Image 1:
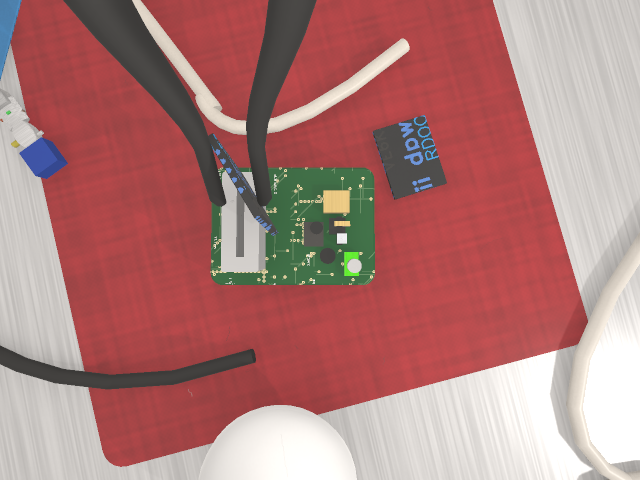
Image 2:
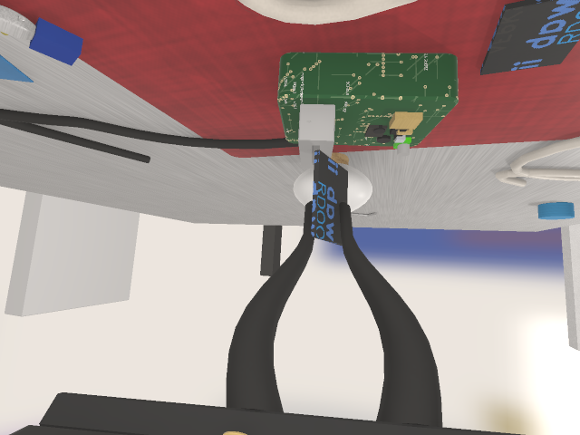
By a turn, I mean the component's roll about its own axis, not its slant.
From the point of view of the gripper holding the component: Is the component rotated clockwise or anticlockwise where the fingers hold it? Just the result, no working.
Anticlockwise
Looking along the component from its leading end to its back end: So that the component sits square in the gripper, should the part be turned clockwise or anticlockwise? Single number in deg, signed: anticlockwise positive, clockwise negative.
31.8
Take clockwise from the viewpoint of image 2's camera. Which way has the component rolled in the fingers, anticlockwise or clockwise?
Anticlockwise
